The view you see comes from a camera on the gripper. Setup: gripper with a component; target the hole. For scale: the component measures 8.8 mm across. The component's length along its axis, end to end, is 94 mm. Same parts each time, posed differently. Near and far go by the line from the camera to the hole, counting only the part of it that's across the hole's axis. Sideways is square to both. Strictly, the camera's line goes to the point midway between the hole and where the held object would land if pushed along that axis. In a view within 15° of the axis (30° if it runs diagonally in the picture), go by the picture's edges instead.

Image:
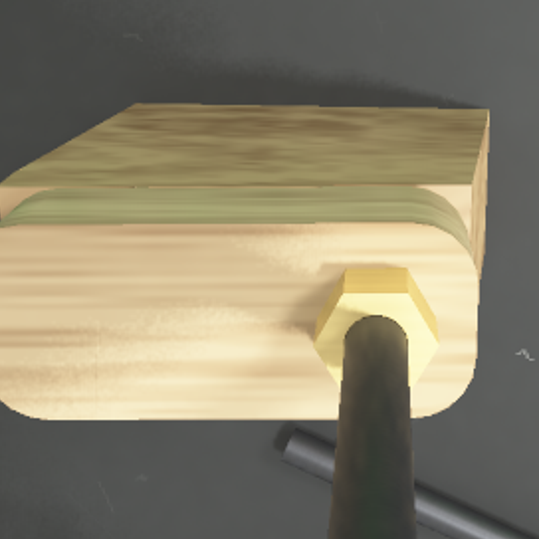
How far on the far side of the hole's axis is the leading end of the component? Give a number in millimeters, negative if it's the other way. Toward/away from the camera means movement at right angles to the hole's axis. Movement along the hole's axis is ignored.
0

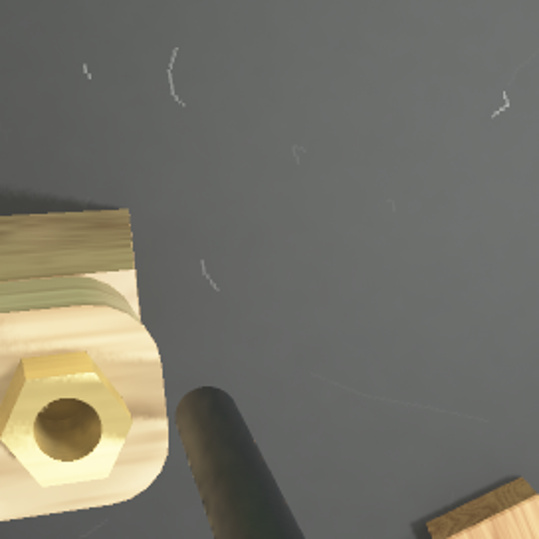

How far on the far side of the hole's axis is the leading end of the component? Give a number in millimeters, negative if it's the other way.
6

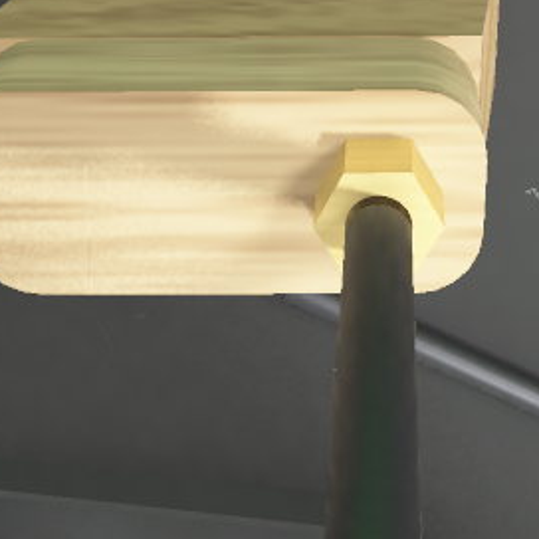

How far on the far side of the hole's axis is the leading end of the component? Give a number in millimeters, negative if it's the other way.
0

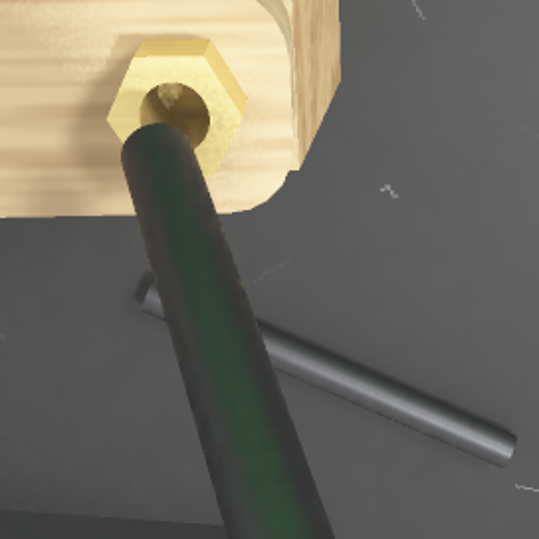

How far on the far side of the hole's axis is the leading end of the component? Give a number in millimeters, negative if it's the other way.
2

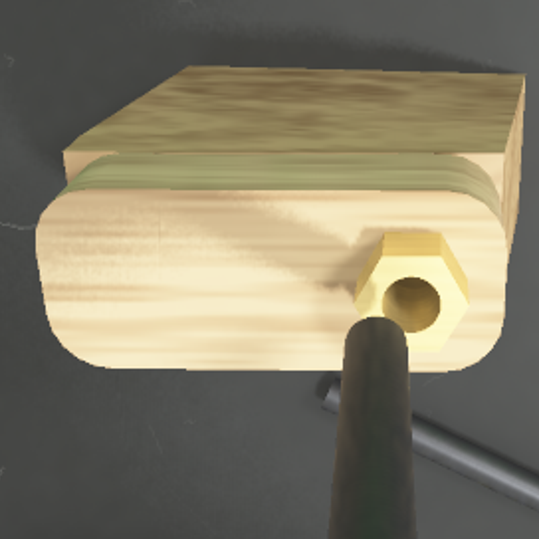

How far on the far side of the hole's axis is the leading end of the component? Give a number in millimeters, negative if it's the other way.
0
